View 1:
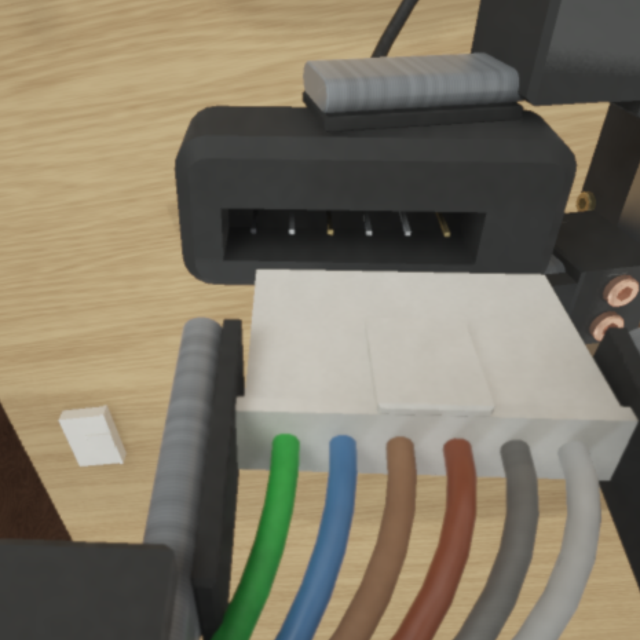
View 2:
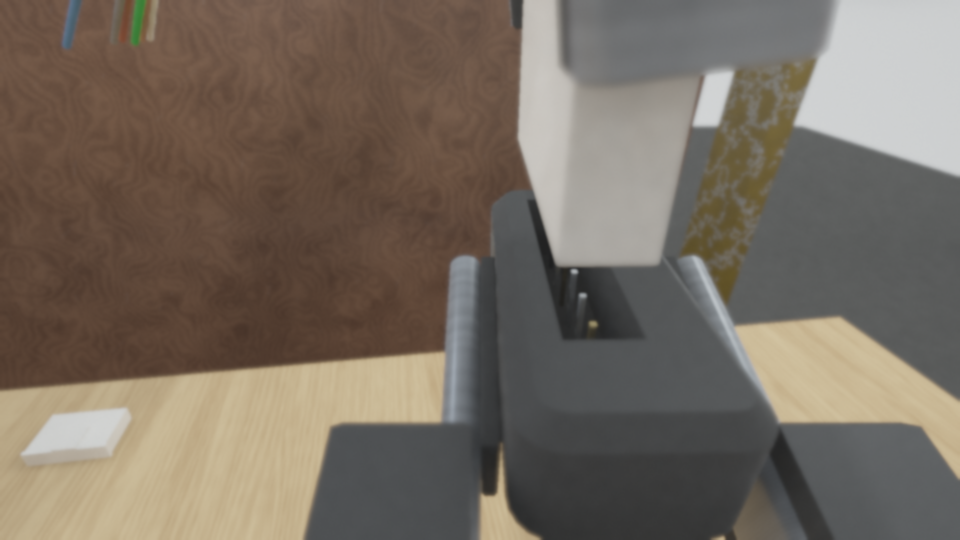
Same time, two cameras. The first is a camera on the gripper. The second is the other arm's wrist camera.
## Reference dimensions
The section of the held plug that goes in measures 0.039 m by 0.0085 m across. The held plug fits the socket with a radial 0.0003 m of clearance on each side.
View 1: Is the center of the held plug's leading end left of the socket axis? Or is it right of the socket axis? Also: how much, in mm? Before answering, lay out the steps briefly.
Leading end at (395, 296), socket at (350, 237)
Gap along the axis ≈ 12.2 mm
Pushed straight in, it lands at (386, 253)
Its miss has a component of 32.2 px right
Scale that way ≈ 6.57 px/mm
Offset = 32.2 / 6.57 = 4.9 mm
=> 4.9 mm right
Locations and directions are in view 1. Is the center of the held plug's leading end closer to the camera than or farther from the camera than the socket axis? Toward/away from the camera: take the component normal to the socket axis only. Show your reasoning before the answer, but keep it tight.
View 1: leading end at (395, 296), socket at (350, 237)
View 2: leading end at (567, 184), socket at (571, 251)
Let g be the gap along the axis, d the offset away from view 1's camera, and s the offset to the right in view 1
s ≈ 4.9 mm
In view 1 it looks 9.2 mm out along the axis: 0.48 g + 0.88 d - 0.04 s = 9.2
In view 2 it looks 7.9 mm out along the axis: 0.88 g - 0.21 d - 0.42 s = 7.9
Solving: g = 12.3 mm, d = 4.0 mm
=> farther
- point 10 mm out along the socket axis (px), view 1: (355, 271)
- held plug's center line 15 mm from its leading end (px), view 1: (410, 365)
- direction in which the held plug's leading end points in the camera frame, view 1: [0.04, -0.60, 0.80]
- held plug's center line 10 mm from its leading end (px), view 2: (575, 97)
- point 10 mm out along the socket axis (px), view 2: (578, 185)
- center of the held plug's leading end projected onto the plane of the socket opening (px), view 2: (558, 272)
